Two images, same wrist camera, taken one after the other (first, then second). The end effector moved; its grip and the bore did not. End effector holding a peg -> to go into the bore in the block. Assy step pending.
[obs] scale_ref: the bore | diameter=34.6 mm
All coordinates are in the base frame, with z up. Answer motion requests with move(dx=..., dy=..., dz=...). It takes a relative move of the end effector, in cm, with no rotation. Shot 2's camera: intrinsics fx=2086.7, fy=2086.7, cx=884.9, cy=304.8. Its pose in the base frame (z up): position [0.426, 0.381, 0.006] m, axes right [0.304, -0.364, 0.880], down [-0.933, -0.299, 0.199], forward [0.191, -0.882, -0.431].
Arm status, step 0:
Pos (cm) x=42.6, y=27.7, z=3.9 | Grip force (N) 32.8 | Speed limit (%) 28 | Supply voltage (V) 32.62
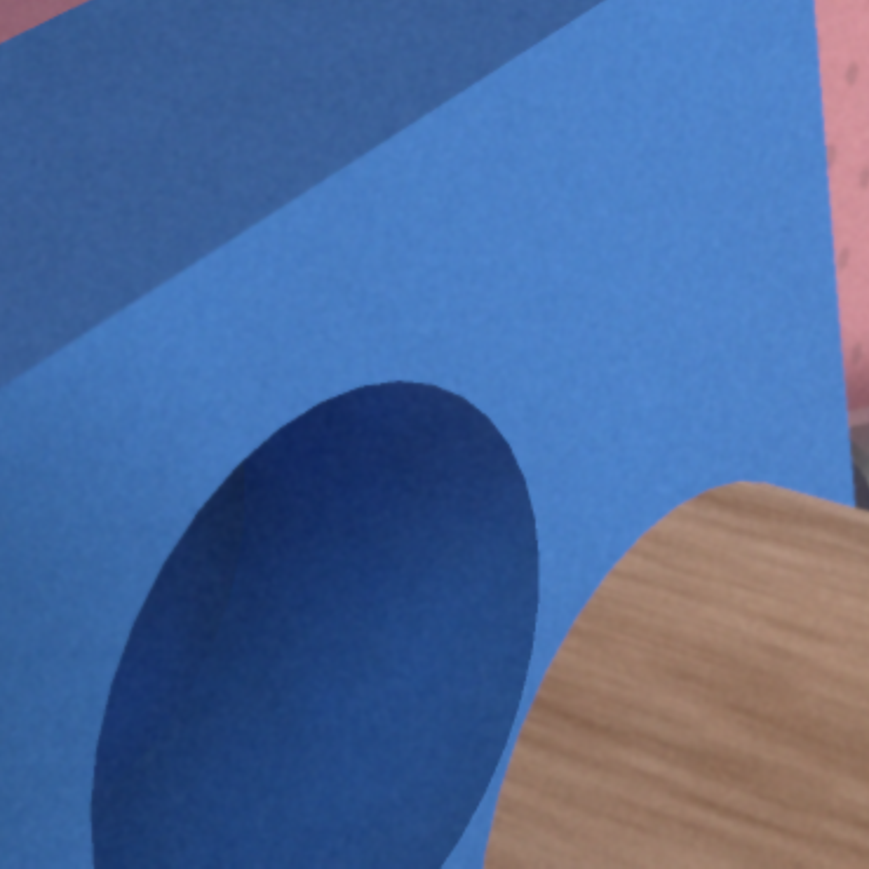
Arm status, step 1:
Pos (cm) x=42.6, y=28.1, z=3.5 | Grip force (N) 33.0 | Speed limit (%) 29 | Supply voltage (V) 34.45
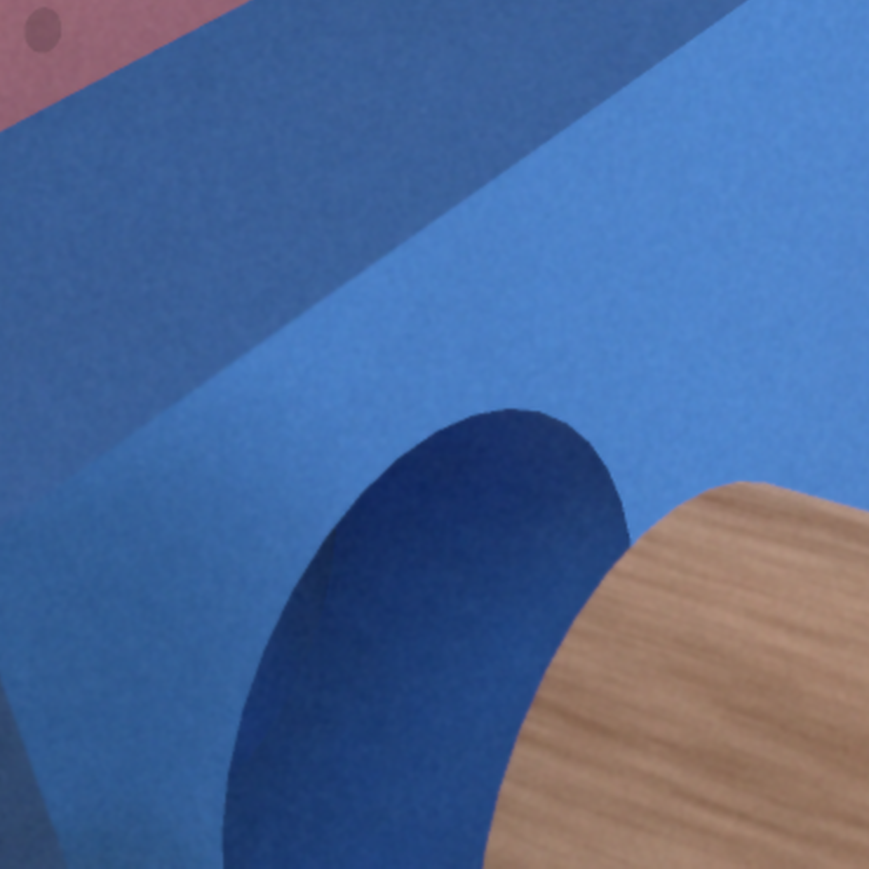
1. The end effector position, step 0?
x=42.6, y=27.7, z=3.9
